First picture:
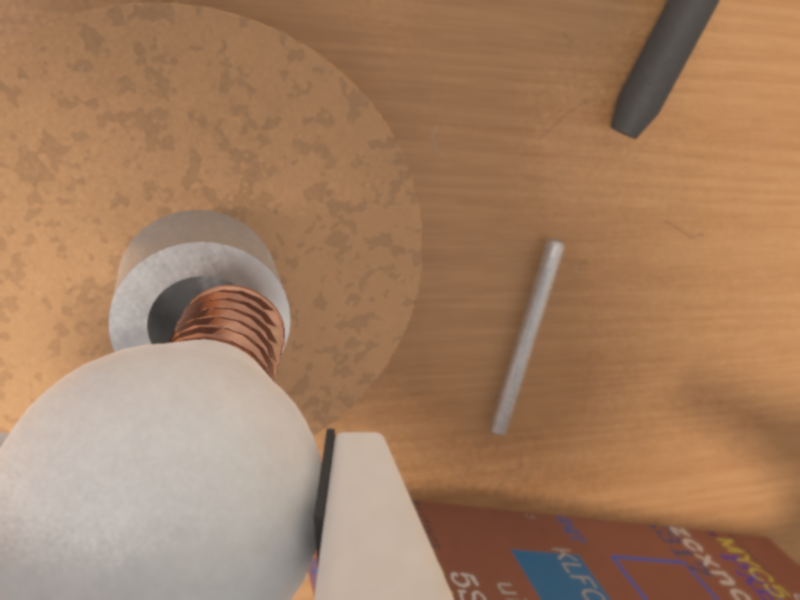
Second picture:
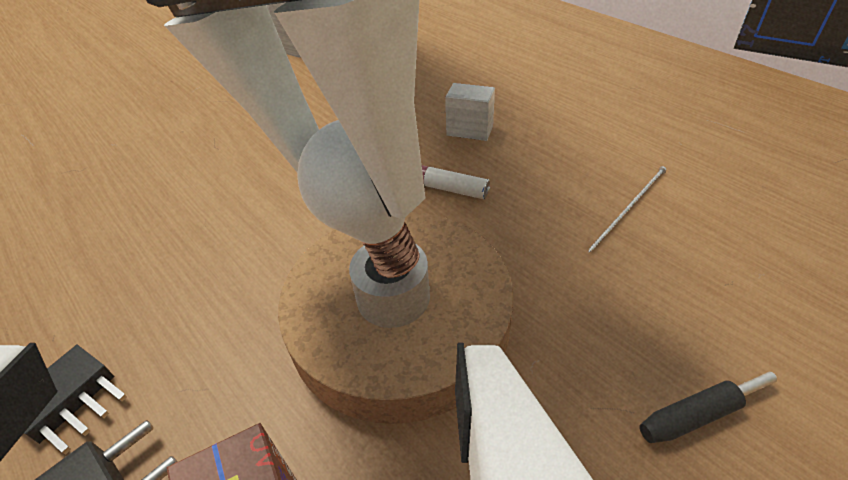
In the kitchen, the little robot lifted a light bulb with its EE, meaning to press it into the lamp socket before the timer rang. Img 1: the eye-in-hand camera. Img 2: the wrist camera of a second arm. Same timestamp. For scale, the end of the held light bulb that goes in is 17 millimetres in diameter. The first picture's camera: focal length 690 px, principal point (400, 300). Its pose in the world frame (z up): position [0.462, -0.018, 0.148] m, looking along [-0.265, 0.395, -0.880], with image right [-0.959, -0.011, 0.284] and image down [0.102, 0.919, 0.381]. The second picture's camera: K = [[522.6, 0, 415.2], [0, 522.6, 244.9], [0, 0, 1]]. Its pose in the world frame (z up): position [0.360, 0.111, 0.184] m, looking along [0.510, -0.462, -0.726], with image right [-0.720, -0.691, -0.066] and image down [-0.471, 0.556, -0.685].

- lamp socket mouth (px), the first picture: (202, 325)
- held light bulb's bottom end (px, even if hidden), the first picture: (235, 327)
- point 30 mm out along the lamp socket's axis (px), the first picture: (210, 420)
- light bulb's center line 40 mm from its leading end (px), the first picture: (161, 512)
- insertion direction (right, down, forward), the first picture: [-0.28, -0.38, 0.88]
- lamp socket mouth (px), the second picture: (388, 265)
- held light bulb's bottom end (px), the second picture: (398, 262)
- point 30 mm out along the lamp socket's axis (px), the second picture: (378, 205)
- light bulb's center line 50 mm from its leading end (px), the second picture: (340, 145)
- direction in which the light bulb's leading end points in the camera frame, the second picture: [0.34, 0.73, 0.60]
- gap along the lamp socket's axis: 5 mm
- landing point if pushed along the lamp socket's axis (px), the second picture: (399, 270)
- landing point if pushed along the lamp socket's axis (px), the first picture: (233, 316)
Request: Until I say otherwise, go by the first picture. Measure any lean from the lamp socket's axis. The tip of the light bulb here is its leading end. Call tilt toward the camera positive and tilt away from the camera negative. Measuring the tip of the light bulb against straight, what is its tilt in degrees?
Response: +6°
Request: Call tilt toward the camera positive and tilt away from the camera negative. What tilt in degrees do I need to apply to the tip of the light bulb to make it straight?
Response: -6°
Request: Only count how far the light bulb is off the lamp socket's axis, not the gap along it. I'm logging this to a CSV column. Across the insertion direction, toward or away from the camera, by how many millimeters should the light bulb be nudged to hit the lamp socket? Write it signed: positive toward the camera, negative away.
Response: -1
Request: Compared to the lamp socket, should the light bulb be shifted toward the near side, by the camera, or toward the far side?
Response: Toward the far side, 1 mm.
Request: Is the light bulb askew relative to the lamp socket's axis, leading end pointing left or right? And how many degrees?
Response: right, 16°
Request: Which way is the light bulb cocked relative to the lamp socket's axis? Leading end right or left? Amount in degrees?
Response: right, 16°
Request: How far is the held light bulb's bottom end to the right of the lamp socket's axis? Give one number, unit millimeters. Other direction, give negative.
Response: 5
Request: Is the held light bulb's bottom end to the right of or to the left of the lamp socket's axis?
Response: right
